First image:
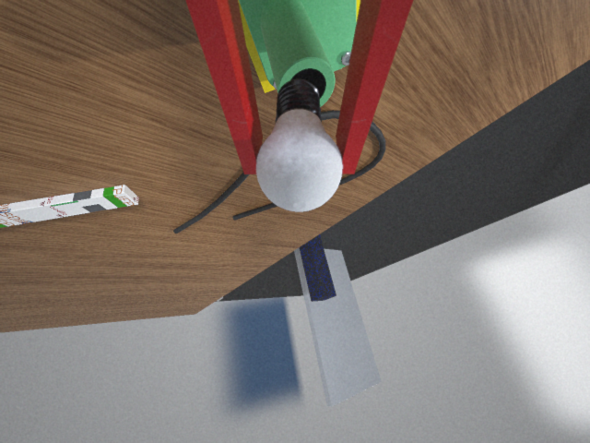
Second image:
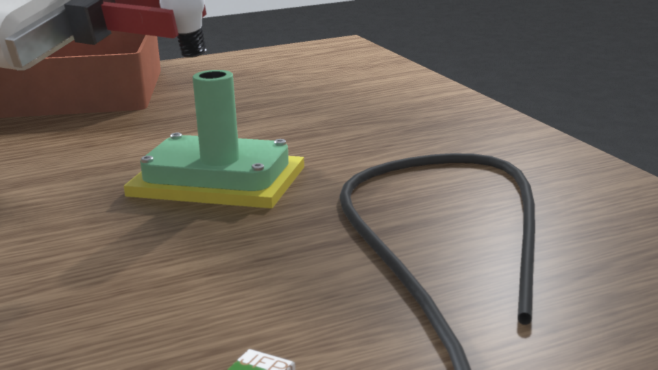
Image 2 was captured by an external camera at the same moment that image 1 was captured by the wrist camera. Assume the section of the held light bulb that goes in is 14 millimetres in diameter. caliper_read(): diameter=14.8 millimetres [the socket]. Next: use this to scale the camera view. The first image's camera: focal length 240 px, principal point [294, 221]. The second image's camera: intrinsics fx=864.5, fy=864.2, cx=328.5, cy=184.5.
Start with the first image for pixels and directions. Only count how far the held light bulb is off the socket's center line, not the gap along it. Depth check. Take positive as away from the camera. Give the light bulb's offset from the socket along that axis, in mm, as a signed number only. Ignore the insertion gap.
-7.8
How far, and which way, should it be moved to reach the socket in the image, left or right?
3.9 mm right
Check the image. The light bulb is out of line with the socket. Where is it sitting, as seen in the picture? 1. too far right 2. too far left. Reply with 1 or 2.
2
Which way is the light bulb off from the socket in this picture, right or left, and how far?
Left, 3.9 mm
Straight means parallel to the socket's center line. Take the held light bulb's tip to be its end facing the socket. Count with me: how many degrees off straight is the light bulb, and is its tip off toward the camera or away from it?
4 degrees, away from the camera.
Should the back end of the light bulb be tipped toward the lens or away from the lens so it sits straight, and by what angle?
Away from the lens, 4°
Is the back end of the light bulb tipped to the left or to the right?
left
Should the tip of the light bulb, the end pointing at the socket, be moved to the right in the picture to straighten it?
No
